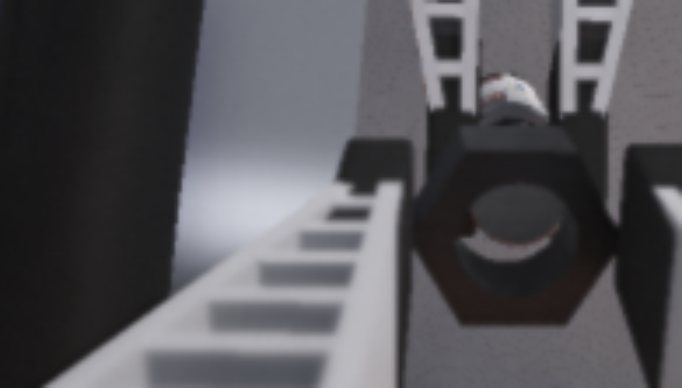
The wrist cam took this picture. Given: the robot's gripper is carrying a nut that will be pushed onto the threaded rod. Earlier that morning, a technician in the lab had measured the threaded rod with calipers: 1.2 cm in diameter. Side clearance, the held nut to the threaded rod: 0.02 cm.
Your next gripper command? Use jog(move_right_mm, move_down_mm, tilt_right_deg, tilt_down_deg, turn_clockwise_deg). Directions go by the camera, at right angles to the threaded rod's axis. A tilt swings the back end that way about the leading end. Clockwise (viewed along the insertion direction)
jog(1.5, -0.2, -4, -8, 0)
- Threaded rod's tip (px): (519, 198)
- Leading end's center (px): (507, 209)
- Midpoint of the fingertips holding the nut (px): (515, 215)
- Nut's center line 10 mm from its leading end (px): (517, 241)
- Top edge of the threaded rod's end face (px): (519, 149)
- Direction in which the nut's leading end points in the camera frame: [-0.07, -0.34, 0.94]

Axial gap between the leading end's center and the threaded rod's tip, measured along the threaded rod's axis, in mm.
Unclear from nearly end-on: roughly 0 to 8 mm. A look from the side would settle it.
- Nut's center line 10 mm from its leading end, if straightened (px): (509, 228)
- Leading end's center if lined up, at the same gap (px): (520, 207)
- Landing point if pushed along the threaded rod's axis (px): (506, 200)
